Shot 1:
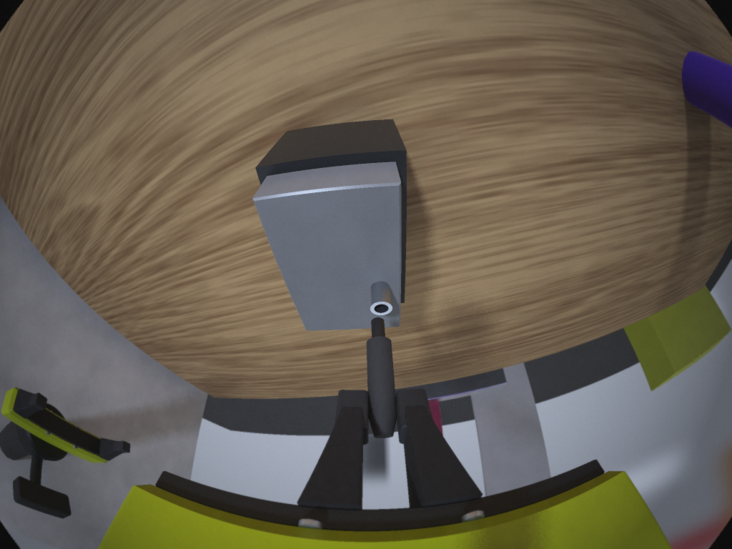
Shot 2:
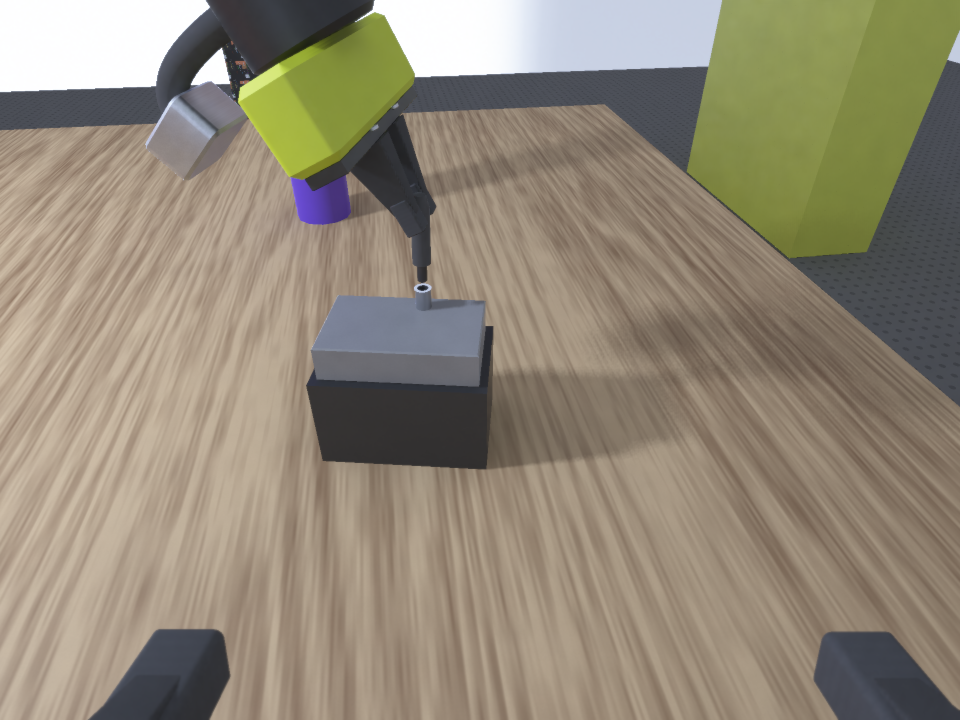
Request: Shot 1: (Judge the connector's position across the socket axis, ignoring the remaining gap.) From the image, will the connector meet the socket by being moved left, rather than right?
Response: No
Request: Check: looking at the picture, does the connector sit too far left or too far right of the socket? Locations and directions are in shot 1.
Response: Too far left
